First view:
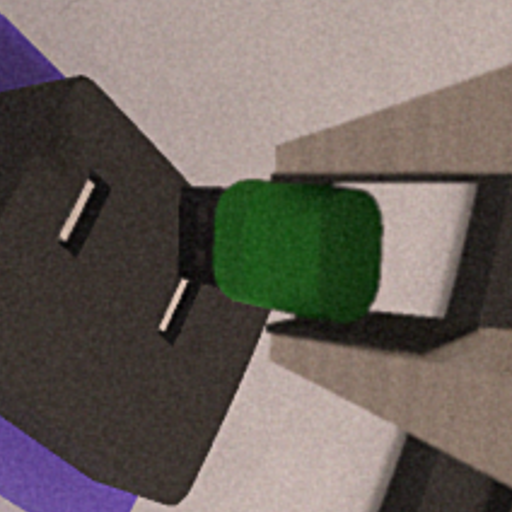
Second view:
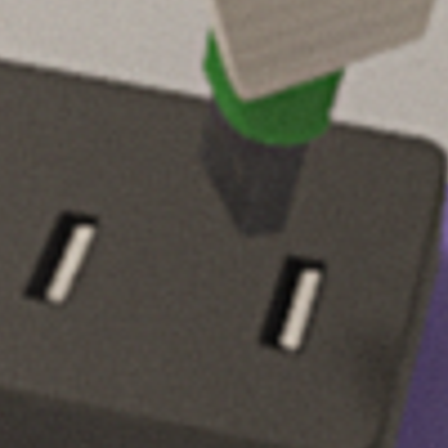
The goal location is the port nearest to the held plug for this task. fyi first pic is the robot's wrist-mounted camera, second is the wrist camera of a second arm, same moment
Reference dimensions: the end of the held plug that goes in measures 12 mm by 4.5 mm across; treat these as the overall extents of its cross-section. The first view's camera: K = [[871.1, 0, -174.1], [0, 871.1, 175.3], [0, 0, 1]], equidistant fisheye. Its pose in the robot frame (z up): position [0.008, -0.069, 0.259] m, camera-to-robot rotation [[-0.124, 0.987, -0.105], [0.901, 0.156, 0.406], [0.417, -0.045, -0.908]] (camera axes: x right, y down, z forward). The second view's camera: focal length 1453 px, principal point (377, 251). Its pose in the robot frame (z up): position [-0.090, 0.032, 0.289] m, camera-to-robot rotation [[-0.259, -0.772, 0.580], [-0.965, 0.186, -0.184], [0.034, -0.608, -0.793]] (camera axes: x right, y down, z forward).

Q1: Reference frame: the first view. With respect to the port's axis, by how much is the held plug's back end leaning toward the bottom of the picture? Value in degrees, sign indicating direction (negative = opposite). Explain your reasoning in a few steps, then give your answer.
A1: Tip at (191, 231)
30 mm back along its center line: (346, 254)
If it were straight, that would be at (391, 231)
The difference has a component of 21.2 px toward the bottom of the picture
At about 9.68 px/mm, that's 21.2 / 9.68 = 2.2 mm
Its back end leans asin(2.2 / 30) = 4° that way, so its tip points toward the top of the picture
Answer: 4
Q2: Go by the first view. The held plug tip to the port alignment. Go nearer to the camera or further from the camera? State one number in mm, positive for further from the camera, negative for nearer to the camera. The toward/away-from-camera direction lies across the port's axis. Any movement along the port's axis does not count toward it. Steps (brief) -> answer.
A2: The first view: tip at (191, 231), port at (84, 213)
The second view: tip at (239, 194), port at (292, 302)
Let g be the gap along the axis, d the offset away from the first view's camera, and s the offset downward in the first view
s ≈ 2.5 mm
In the first view it looks 14.3 mm out along the axis: 0.66 g + 0.75 d - 0.01 s = 14.3
In the second view it looks -4.9 mm across the axis (right is positive): -0.94 d - 0.33 s = -4.9
Solving: g = 16.8 mm, d = 4.3 mm
Answer: -4.3
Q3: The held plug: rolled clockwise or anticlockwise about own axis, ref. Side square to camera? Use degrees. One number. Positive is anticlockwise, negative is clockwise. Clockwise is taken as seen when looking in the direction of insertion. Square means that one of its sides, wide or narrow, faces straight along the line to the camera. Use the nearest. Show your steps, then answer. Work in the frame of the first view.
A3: Across its tip, its midline runs from (190, 277) to (192, 185)
Square to the camera, that would run from (184, 277) to (198, 186)
So it's rolled about 9° anticlockwise
Answer: 9
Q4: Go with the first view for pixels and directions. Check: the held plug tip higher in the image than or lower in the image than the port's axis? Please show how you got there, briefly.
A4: Tip at (191, 231), port at (84, 213)
Gap along the axis ≈ 16.7 mm
Pushed straight in, it lands at (106, 231)
Its miss has a component of 17.8 px toward the bottom of the picture
Scale that way ≈ 6.99 px/mm
Offset = 17.8 / 6.99 = 2.5 mm
Answer: lower
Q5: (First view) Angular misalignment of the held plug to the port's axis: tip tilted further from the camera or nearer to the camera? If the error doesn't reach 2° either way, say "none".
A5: further
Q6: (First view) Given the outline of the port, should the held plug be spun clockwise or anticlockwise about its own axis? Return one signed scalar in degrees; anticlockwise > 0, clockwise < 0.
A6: -36
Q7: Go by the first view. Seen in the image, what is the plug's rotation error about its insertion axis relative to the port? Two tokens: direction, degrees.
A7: anticlockwise 36
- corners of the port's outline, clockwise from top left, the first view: (92, 168), (112, 188), (76, 258), (55, 240)
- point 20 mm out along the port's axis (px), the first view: (189, 211)
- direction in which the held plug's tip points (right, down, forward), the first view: [-0.16, -0.02, 0.99]
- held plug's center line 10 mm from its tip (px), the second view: (259, 113)
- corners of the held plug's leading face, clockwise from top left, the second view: (195, 155), (238, 151), (284, 234), (240, 240)
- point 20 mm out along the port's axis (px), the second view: (290, 178)
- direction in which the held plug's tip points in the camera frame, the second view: [-0.25, 0.71, 0.65]
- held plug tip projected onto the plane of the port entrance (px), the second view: (245, 295)
